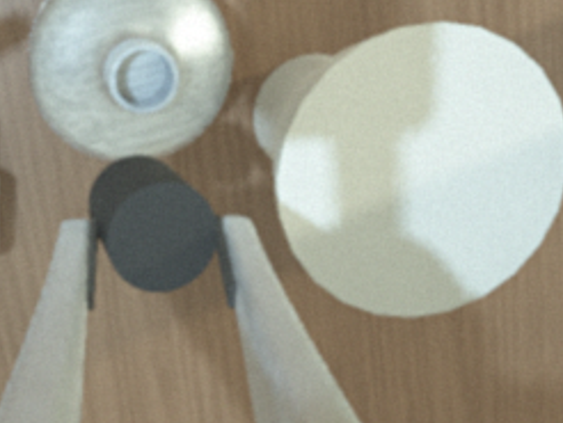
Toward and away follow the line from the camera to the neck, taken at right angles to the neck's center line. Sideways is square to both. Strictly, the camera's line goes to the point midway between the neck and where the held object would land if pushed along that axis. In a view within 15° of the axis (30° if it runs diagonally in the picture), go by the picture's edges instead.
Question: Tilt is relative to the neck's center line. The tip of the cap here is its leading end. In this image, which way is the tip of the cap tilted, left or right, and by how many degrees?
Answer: Left, 7 degrees
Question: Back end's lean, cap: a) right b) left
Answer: a
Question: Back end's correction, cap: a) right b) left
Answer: b
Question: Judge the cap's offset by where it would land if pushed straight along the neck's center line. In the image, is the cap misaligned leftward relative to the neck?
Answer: Yes
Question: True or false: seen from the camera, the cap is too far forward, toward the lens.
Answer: False
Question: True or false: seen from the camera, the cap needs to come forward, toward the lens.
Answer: True
